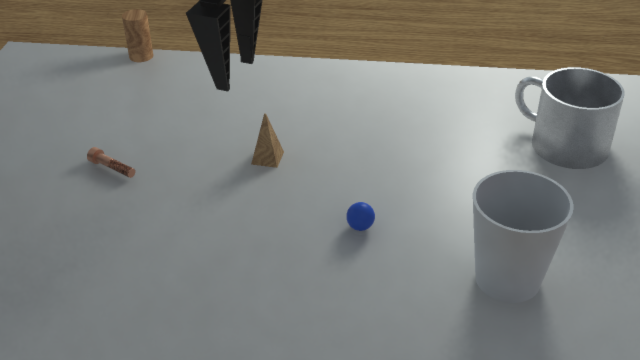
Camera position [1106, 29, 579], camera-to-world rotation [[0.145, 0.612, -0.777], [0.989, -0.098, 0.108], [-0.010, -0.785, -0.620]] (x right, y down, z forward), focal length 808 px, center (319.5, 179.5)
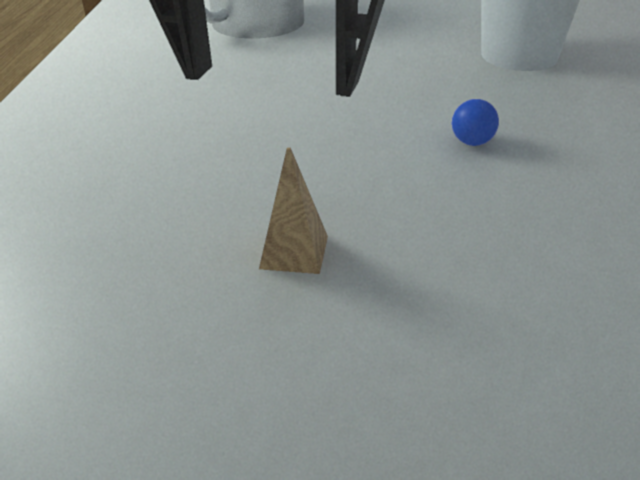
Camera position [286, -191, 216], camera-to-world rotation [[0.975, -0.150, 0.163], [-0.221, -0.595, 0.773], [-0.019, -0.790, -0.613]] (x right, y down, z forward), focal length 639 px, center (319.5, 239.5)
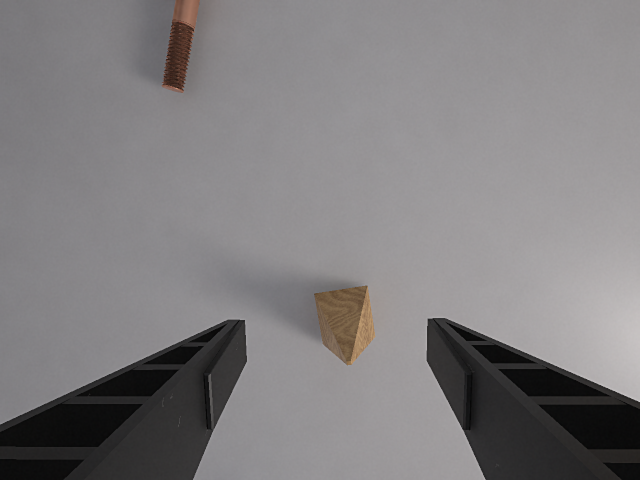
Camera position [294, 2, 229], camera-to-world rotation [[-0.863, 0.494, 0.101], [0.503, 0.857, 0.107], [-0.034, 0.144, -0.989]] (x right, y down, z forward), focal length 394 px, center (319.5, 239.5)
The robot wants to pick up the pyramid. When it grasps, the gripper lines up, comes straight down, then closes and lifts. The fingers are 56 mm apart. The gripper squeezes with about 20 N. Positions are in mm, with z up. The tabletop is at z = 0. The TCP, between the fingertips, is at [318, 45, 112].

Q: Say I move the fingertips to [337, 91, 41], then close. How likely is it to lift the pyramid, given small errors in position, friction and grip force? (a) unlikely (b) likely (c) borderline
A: a
